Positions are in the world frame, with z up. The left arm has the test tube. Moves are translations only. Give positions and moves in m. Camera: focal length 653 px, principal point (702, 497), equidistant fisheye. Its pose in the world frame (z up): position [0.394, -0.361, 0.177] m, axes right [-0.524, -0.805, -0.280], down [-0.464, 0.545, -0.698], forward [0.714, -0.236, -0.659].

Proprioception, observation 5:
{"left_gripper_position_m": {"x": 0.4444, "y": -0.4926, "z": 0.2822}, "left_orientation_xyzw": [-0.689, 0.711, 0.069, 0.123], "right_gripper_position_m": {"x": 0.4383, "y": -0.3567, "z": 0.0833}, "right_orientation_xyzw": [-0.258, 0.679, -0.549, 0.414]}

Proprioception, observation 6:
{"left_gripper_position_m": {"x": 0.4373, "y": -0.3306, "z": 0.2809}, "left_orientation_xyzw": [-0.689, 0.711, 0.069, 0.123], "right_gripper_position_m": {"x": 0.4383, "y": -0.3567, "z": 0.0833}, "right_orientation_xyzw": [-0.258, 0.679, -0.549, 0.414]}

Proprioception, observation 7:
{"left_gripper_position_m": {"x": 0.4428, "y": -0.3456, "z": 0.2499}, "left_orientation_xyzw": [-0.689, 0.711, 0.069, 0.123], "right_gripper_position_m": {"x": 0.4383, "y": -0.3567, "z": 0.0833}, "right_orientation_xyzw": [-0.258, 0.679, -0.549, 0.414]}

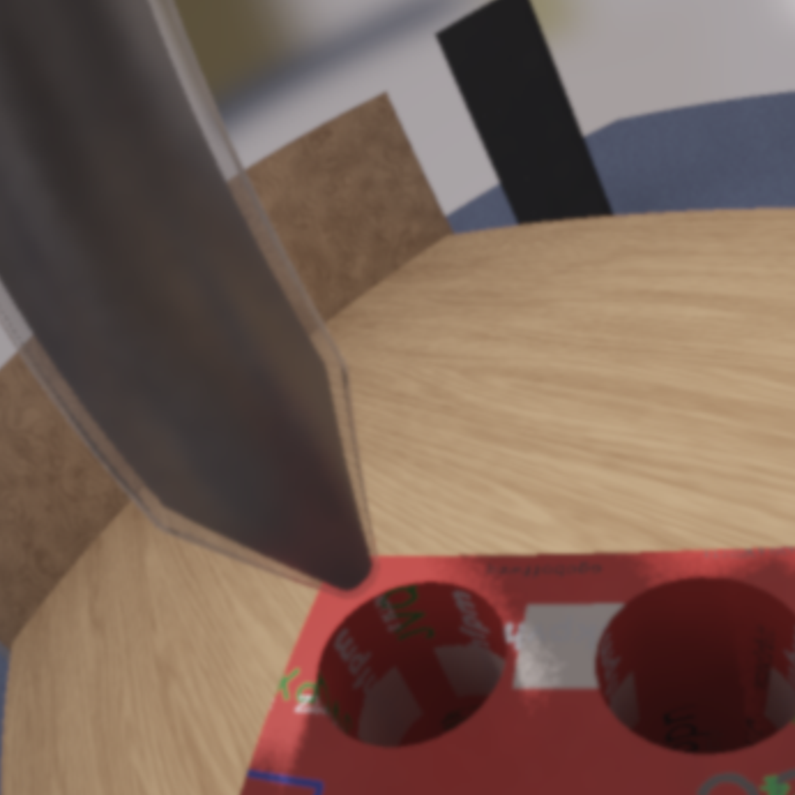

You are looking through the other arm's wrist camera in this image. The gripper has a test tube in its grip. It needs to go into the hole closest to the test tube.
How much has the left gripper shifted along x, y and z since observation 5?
{"x": -0.0016, "y": 0.1470, "z": -0.0323}
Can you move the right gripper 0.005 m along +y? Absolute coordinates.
{"x": 0.4383, "y": -0.3517, "z": 0.0833}
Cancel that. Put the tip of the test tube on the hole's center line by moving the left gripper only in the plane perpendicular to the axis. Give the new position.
{"x": 0.4401, "y": -0.3468, "z": 0.2493}
